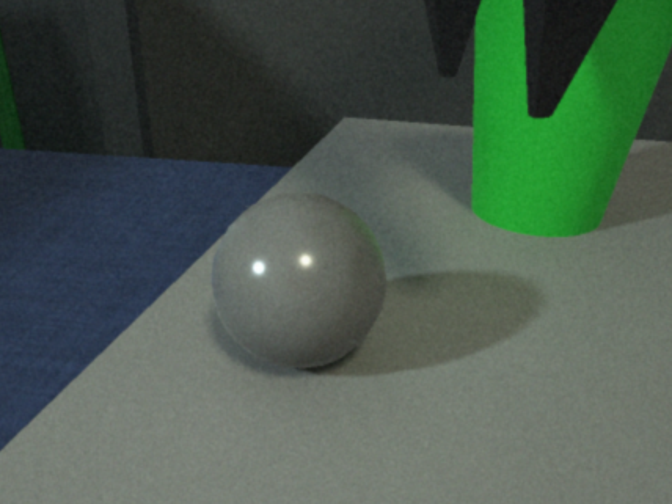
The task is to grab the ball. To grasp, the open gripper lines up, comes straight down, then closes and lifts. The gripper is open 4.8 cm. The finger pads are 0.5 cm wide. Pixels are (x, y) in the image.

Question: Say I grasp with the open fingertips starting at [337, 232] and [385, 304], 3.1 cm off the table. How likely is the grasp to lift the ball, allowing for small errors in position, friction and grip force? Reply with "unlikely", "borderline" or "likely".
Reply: borderline
